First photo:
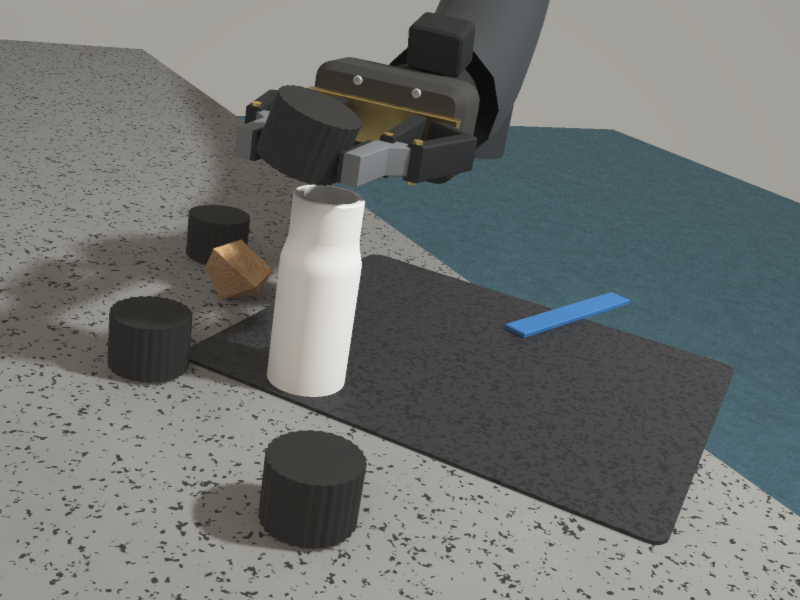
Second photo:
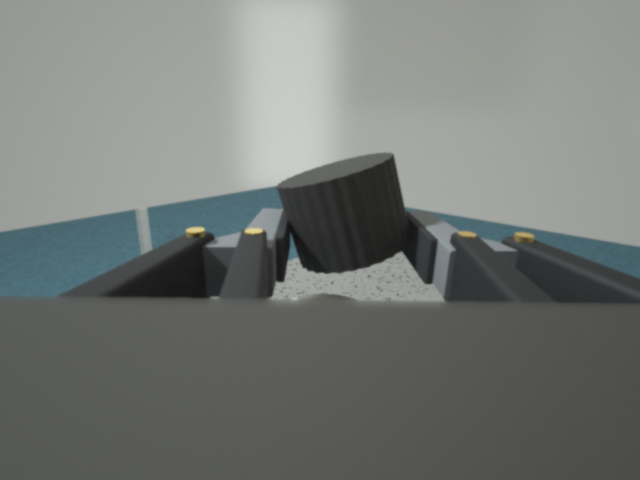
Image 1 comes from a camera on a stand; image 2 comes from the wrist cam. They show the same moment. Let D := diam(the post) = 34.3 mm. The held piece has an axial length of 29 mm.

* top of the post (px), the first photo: [329, 195]
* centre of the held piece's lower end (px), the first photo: [297, 162]
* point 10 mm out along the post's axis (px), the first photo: [332, 175]
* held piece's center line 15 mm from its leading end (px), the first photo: [309, 133]
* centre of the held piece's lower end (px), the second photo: [354, 247]
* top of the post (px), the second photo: [326, 316]
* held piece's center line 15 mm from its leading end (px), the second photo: [343, 207]
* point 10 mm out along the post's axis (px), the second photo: [327, 288]
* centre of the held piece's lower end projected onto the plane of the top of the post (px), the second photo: [351, 291]
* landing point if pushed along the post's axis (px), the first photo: [293, 198]

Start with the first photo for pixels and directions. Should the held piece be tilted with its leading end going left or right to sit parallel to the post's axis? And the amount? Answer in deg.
15 deg right

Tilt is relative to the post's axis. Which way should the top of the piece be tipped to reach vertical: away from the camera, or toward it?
away

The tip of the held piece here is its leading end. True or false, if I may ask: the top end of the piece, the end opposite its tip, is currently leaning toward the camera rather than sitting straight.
True

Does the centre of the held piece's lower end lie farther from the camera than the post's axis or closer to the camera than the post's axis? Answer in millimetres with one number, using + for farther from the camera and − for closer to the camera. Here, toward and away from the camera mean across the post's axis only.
-12.9

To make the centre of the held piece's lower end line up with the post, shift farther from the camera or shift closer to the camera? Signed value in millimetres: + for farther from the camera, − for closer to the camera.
12.9

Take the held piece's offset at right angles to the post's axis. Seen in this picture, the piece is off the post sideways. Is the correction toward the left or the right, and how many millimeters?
Toward the right, 16.6 mm

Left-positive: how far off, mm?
16.6 mm

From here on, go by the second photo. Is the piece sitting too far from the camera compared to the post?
Yes

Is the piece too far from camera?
Yes
